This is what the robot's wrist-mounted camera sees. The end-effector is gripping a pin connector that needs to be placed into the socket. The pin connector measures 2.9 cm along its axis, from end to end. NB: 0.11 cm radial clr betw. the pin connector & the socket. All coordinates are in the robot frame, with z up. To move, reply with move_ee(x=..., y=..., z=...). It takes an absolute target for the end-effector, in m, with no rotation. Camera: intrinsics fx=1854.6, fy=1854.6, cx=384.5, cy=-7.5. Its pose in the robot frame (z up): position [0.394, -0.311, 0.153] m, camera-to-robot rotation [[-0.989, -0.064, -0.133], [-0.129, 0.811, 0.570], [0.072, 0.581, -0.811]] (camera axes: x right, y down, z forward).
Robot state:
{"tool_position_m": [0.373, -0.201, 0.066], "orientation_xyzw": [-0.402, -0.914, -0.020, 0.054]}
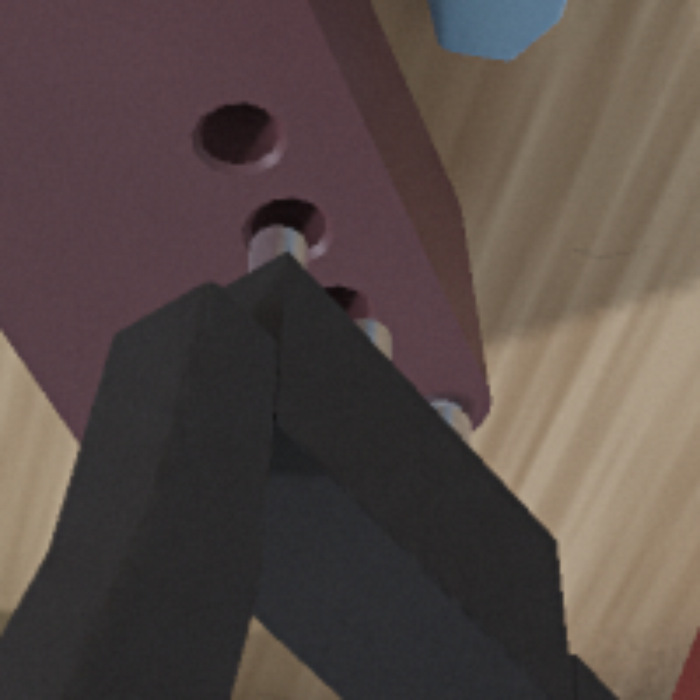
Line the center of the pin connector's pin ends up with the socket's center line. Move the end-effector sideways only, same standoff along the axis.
move_ee(x=0.379, y=-0.199, z=0.066)
